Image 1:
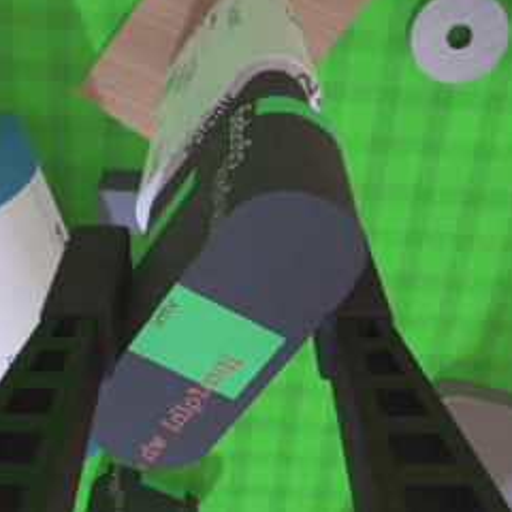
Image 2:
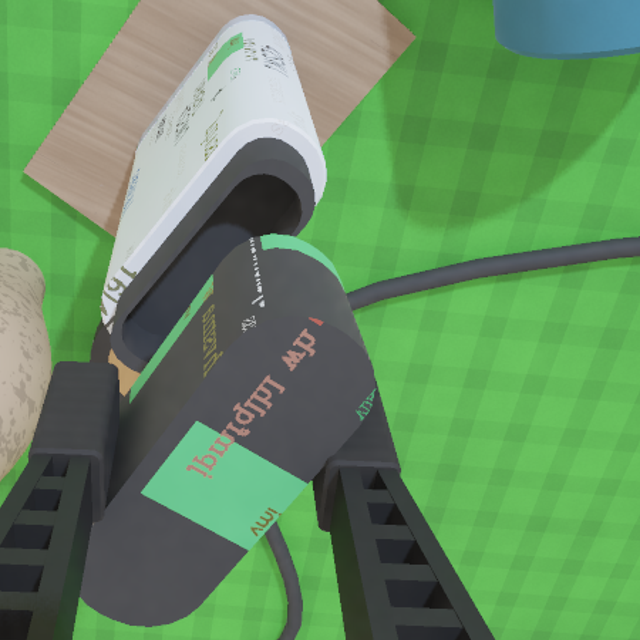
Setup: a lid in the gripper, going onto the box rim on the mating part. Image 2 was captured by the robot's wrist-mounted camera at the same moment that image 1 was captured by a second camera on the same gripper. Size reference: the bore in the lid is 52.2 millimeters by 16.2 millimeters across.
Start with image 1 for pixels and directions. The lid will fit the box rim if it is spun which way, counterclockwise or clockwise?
clockwise

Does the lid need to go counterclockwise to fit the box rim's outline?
No

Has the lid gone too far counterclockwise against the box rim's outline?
Yes

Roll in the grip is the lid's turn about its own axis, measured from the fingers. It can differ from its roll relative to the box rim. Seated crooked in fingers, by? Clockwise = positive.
+31°

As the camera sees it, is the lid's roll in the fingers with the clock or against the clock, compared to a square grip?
with the clock

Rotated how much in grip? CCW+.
-31°

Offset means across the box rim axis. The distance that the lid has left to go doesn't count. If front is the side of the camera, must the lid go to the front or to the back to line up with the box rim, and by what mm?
To the back, 6.3 mm.

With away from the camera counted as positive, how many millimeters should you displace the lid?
6.3 mm

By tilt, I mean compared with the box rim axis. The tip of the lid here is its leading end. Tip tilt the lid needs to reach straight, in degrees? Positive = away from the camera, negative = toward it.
+3°

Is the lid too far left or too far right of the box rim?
left

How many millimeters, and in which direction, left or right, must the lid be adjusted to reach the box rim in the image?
0.8 mm, right
